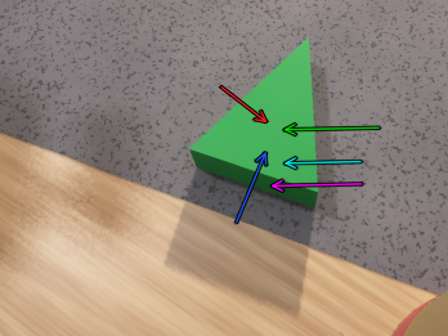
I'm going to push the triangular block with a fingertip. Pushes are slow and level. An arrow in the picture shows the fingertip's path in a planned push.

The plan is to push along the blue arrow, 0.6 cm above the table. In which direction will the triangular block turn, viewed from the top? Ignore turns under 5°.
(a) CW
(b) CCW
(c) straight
c
